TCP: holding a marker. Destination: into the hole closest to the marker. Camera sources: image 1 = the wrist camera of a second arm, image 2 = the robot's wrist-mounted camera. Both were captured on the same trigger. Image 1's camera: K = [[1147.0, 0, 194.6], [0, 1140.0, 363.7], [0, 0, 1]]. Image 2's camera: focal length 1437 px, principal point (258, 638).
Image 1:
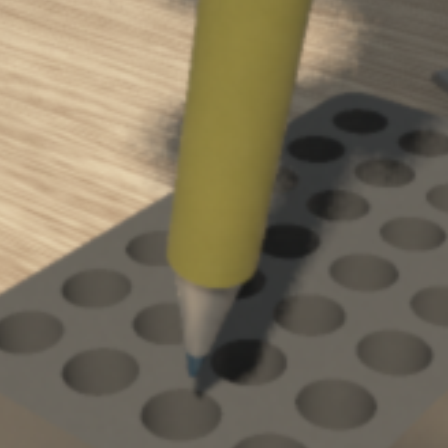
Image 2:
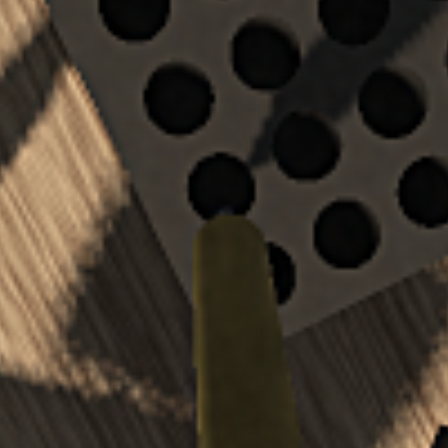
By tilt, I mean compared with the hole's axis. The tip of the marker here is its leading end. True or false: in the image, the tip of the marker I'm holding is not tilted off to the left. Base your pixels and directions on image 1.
False
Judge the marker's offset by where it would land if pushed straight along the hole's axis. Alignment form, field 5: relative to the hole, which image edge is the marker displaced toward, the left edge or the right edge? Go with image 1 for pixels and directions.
Right edge
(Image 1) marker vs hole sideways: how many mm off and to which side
1.7 mm, right
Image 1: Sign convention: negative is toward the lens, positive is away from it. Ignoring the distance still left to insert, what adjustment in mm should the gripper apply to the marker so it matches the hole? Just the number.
2.7
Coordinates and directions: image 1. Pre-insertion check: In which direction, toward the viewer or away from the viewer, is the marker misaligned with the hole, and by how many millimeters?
Toward the viewer, 2.7 mm
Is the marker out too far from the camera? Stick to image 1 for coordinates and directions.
No
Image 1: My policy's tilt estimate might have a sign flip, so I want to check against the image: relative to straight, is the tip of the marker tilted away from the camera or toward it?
The tip is tilted away from the camera.
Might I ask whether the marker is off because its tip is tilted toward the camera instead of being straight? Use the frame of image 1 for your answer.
No
